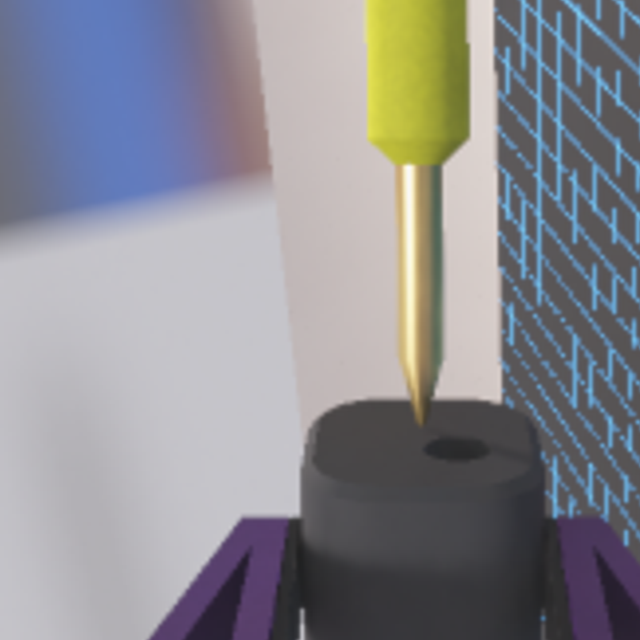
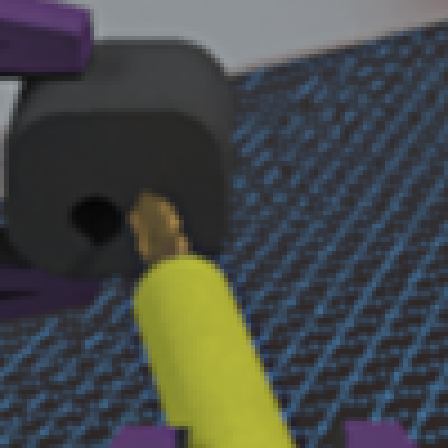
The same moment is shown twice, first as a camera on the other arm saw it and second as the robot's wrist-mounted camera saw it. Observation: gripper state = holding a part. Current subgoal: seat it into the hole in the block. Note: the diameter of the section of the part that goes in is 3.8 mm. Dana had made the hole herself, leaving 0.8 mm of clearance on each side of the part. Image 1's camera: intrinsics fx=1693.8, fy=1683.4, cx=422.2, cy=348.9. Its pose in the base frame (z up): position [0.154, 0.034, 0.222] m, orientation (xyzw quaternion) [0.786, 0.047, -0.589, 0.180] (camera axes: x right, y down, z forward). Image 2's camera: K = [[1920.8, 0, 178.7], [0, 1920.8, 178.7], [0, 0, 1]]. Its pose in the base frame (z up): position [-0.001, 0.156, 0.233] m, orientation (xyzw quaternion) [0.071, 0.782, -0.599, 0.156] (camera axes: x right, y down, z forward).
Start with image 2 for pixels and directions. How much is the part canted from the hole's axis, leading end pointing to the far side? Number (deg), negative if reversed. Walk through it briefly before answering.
Leading end at x=144, y=193
30 mm back along its center line: x=195, y=338
If it were straight, that would be at x=128, y=346
The difference has a component of 13.3 px to the near side
At about 10.97 px/mm, that's 13.3 / 10.97 = 1.2 mm
Its rear end leans asin(1.2 / 30) = 2° that way, so its leading end points to the far side
=> 2

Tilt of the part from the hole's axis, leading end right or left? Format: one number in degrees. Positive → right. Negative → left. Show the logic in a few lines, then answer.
Leading end at x=144, y=193
30 mm back along its center line: x=195, y=338
If it were straight, that would be at x=128, y=346
The difference has a component of 65.5 px right
At about 12.45 px/mm, that's 65.5 / 12.45 = 5.3 mm
Its rear end leans asin(5.3 / 30) = 10° that way, so its leading end points left
=> -10

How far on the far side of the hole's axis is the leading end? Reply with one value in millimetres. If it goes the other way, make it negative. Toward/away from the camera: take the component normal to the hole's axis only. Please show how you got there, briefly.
Image 2: leading end at x=144, y=193, hole at x=95, y=220
Image 1: leading end at x=421, y=425, hole at x=457, y=448
Let g be the gap along the axis, d the offset away from image 2's camera, and s the offset to the right in image 2
s ≈ 4.2 mm
In image 2 it looks -3.3 mm out along the axis: 0.43 g + 0.9 d - 0.02 s = -3.3
In image 1 it looks 1.9 mm out along the axis: 0.93 g - 0.05 d + 0.35 s = 1.9
Solving: g = 0.3 mm, d = -3.7 mm
=> -3.7
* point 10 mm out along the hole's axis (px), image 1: x=458, y=327
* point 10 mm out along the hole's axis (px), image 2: x=88, y=267
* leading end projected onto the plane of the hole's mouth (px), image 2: x=144, y=192
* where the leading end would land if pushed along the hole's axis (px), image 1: x=421, y=428
